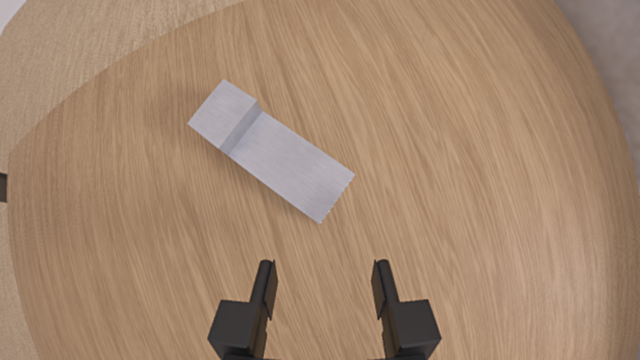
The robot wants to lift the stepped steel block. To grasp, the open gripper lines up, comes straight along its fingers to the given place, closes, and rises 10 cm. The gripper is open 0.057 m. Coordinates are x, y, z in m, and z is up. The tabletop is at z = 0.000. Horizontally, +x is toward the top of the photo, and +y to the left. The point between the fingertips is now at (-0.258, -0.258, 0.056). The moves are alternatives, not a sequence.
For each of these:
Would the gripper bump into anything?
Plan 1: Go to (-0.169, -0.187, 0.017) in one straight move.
Yes.
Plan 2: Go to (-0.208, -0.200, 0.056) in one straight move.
No.
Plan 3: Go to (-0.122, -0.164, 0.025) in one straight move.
Yes.
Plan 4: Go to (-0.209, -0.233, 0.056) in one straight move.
No.
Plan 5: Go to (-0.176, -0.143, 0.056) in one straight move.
No.
